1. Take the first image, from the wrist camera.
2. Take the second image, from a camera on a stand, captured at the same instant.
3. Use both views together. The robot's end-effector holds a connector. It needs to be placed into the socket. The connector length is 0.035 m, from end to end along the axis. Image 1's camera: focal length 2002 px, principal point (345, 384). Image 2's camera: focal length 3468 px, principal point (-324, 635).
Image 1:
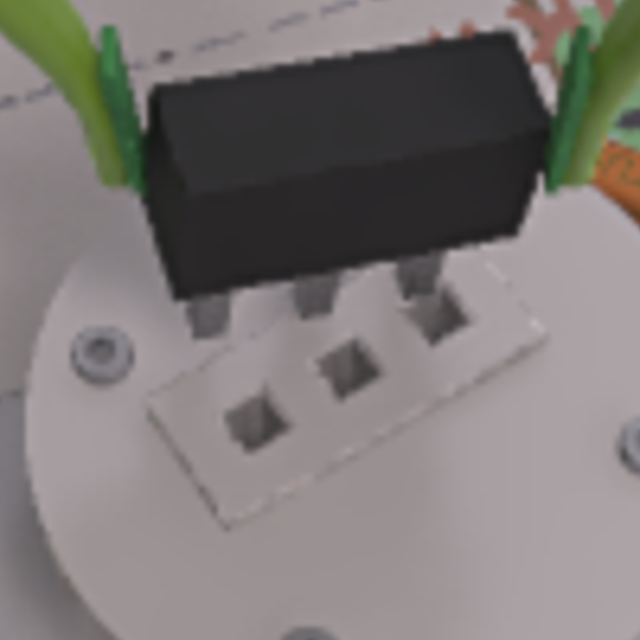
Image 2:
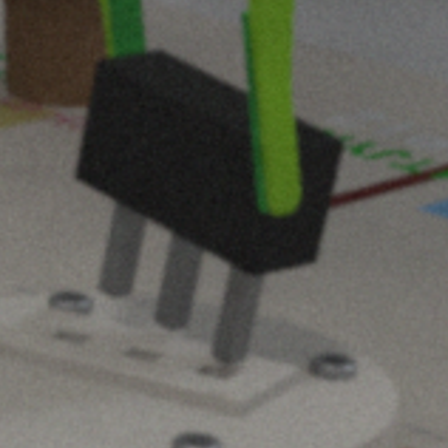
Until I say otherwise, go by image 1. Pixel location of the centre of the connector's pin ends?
(311, 303)
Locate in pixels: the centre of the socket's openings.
(346, 365)
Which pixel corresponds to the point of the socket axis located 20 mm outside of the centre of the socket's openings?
(349, 275)
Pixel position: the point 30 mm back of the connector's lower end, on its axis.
(348, 139)
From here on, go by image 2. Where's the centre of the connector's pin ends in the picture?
(170, 324)
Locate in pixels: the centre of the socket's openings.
(142, 350)
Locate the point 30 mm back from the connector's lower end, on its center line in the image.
(212, 133)
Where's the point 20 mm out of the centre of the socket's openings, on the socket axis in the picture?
(153, 218)
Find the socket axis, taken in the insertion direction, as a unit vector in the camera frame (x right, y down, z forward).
[-0.02, 0.91, 0.41]
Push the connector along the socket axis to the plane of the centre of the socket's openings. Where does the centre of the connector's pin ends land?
(169, 338)
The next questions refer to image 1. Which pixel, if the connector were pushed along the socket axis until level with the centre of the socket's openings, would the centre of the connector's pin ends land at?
(311, 312)
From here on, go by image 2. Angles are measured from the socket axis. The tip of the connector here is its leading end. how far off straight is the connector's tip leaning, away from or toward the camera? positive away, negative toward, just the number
+4°
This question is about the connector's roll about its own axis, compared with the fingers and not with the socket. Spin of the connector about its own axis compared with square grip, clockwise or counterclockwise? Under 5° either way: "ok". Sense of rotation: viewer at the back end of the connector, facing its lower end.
Counterclockwise
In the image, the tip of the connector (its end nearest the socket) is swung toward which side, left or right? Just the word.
left
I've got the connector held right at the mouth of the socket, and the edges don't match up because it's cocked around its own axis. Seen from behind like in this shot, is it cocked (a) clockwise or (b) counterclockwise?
a
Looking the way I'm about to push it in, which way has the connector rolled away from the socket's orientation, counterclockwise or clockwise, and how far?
Clockwise, 16°.
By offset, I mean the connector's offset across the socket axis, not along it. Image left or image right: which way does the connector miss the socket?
Image right
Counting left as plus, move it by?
3.7 mm
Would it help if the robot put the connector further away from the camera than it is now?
No
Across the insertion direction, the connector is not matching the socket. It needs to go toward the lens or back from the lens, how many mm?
Toward the lens, 6.6 mm.
